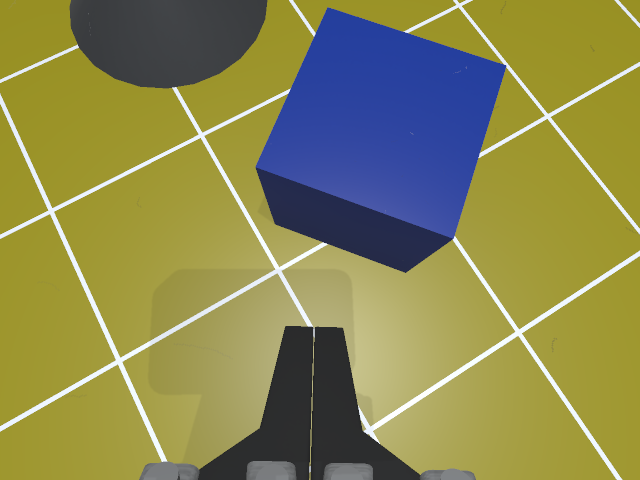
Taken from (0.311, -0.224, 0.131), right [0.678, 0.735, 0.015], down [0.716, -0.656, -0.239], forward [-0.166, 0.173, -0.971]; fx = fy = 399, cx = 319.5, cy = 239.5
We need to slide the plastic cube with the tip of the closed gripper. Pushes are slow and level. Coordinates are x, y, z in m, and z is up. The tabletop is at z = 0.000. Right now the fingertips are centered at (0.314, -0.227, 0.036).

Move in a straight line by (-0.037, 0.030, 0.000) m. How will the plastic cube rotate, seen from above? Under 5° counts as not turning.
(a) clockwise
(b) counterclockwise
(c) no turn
a
